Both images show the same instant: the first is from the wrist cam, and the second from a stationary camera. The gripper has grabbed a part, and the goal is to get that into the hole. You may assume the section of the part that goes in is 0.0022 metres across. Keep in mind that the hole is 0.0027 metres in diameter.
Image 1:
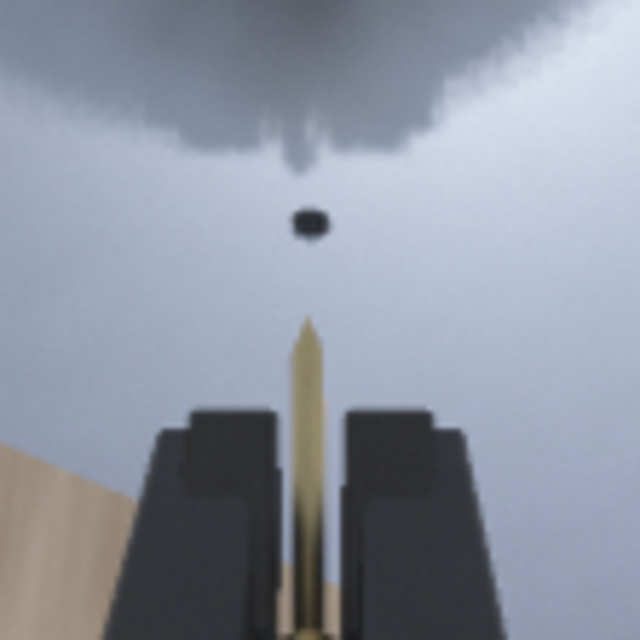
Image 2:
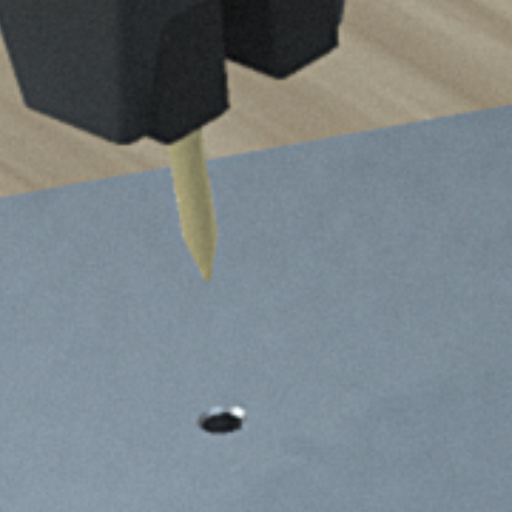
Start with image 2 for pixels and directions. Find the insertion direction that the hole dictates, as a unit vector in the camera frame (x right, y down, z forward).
[0.00, 0.80, 0.60]
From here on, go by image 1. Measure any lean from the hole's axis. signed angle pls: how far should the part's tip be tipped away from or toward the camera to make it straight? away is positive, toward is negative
+3°
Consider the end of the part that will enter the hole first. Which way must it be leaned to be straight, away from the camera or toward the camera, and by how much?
Away from the camera, 3°
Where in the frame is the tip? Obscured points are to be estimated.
(307, 319)
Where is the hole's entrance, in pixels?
(309, 225)
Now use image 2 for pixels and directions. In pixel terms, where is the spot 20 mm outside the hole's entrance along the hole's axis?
(192, 151)
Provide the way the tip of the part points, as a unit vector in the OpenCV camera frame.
[0.04, 0.81, 0.59]
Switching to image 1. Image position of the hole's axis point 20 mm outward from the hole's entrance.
(306, 412)
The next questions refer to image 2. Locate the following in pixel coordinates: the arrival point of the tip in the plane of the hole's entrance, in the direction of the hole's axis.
(223, 420)
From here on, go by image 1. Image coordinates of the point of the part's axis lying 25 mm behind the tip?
(308, 596)
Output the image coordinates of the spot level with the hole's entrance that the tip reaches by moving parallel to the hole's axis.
(309, 224)
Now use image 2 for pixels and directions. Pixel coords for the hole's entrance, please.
(222, 420)
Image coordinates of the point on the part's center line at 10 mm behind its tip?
(185, 142)
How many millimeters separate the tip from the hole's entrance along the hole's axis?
10.7 mm
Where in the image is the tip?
(208, 280)
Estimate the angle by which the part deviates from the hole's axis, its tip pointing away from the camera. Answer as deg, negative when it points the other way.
-1
